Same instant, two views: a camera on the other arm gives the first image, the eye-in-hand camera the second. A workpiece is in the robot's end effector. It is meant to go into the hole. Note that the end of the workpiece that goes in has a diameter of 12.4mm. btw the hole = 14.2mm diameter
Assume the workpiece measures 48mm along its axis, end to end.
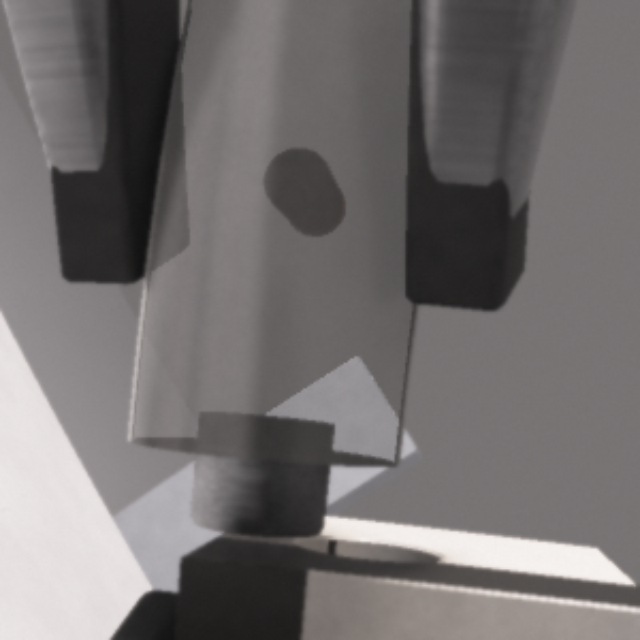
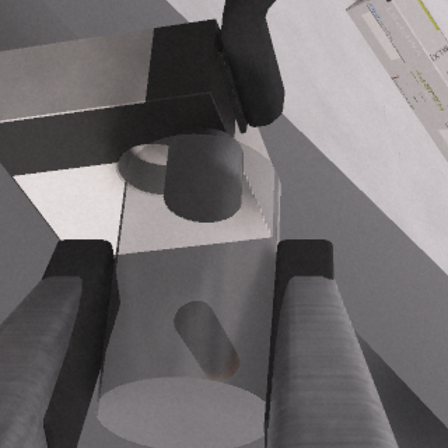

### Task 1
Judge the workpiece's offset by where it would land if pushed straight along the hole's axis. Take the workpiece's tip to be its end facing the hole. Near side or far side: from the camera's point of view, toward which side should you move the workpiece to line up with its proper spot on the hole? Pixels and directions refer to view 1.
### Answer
Far side
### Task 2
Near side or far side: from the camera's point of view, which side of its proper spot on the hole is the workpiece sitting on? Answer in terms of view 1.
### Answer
Near side
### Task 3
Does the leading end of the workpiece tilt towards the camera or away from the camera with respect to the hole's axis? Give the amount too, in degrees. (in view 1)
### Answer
0.7° away
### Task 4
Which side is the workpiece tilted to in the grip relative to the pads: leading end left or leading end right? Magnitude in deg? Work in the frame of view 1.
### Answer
0.0°
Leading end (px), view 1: (257,527)
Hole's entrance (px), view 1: (369,548)
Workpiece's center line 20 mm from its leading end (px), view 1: (280,308)
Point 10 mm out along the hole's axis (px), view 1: (381,444)
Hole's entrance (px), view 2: (159,171)
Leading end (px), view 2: (206,151)
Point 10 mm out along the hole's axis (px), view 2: (154,219)
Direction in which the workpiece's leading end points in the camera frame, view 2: [0.00, -0.86, 0.51]
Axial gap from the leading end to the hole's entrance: 2 mm
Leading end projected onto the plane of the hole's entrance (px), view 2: (206,144)
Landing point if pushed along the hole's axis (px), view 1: (255,543)
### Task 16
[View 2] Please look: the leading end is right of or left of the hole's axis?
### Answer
Right
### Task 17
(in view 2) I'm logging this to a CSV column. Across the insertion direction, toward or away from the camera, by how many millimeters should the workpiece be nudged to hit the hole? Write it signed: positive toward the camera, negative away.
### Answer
-9
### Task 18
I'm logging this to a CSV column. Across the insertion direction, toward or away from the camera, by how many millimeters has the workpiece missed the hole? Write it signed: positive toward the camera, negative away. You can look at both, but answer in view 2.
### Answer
9
